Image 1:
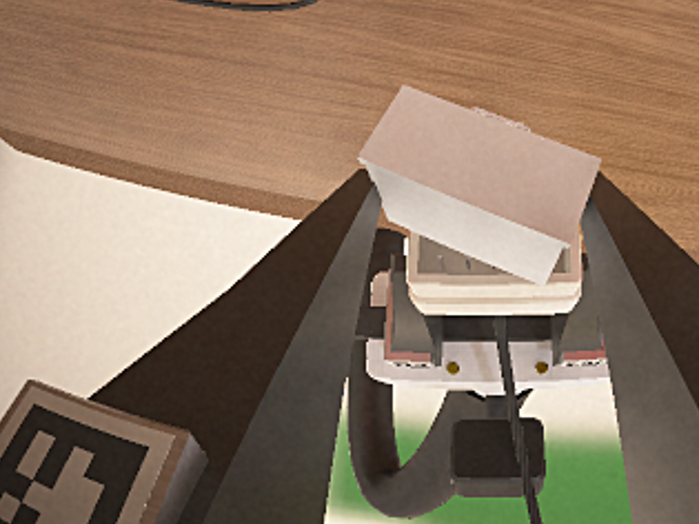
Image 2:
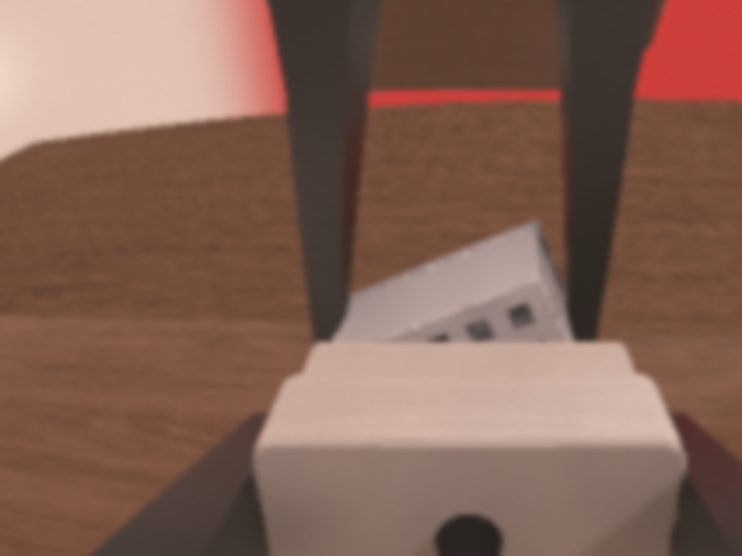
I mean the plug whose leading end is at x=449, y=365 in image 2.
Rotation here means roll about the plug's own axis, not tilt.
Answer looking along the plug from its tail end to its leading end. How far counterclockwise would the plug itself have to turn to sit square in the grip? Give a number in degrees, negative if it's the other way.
23
